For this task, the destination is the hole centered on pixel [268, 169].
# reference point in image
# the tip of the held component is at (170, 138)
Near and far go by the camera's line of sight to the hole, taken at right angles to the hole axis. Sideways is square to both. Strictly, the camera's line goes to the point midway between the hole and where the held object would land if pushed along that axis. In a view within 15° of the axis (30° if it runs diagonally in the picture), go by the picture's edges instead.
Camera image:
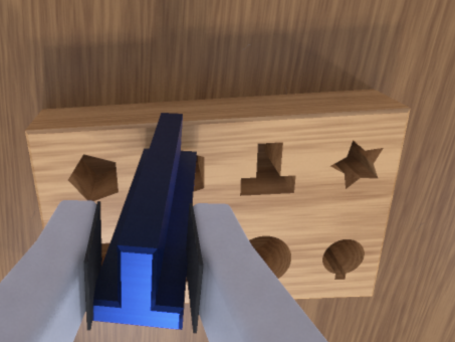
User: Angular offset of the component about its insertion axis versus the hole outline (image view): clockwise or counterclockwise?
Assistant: clockwise

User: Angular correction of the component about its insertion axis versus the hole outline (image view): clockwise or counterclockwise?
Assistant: counterclockwise

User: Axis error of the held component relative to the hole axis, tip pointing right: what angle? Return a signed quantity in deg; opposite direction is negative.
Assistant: +7

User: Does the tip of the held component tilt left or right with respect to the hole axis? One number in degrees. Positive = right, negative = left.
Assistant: +7

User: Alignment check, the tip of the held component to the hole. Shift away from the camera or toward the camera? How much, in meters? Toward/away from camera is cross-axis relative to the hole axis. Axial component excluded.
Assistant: away, 0.0299 m

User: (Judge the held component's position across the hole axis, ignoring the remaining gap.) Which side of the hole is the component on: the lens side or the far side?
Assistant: the lens side

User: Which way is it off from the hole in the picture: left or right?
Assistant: Left

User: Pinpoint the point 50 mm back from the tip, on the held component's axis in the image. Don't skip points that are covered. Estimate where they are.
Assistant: (158, 193)

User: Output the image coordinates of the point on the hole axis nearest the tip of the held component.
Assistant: (271, 173)

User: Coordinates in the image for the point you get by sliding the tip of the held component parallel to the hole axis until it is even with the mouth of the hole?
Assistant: (170, 135)

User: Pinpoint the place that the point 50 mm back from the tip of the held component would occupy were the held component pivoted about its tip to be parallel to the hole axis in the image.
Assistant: (176, 189)

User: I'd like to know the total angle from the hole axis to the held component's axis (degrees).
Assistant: 7 deg
